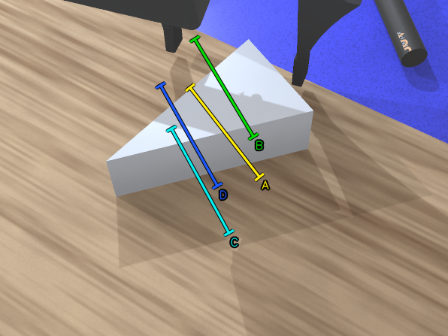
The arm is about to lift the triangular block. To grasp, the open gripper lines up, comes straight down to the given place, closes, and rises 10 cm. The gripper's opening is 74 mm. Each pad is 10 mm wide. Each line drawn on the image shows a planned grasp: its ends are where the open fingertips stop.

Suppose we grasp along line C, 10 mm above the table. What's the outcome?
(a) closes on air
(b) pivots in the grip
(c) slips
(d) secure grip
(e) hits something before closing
d
